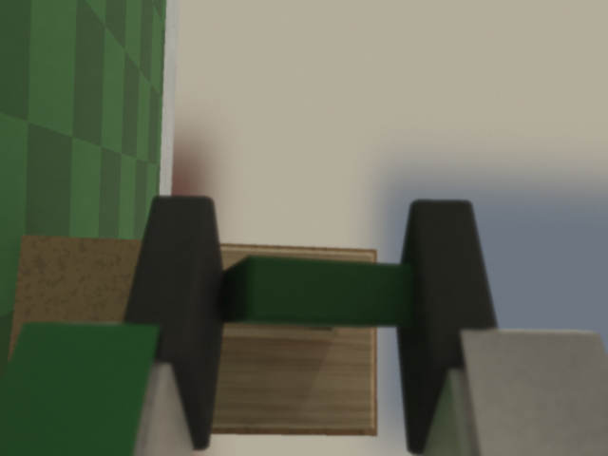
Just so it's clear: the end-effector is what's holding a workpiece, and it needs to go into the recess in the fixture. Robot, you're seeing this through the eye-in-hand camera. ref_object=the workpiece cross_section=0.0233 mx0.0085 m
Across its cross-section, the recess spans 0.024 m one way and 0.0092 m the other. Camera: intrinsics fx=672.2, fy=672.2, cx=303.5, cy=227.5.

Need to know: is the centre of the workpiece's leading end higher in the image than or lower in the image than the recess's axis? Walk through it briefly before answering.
Leading end at (290, 300), recess at (271, 305)
Gap along the axis ≈ 17.9 mm
Pushed straight in, it lands at (281, 309)
Its miss has a component of 4.1 px down in the image
Scale that way ≈ 5.18 px/mm
Offset = 4.1 / 5.18 = 0.8 mm
So: Lower

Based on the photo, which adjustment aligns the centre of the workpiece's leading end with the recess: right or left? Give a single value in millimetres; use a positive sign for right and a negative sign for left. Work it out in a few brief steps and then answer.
Leading end at (290, 300), recess at (271, 305)
Gap along the axis ≈ 17.9 mm
Pushed straight in, it lands at (281, 309)
Its miss has a component of 10.5 px right
Scale that way ≈ 5.15 px/mm
Offset = 10.5 / 5.15 = 2.0 mm
So: -2.0

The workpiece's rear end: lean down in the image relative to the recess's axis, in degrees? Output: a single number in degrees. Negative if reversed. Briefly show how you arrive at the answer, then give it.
Leading end at (290, 300)
20 mm back along its center line: (324, 293)
If it were straight, that would be at (303, 285)
The difference has a component of 7.6 px down in the image
At about 7.17 px/mm, that's 7.6 / 7.17 = 1.1 mm
Its rear end leans asin(1.1 / 20) = 3° that way, so its leading end points up in the image
So: 3
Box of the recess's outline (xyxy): [207, 279, 332, 330]
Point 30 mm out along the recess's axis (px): (284, 286)
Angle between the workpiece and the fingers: 58 degrees
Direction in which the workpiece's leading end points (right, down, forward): [-0.26, 0.15, 0.96]
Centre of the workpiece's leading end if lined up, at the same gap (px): (278, 295)
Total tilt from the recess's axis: 9 degrees
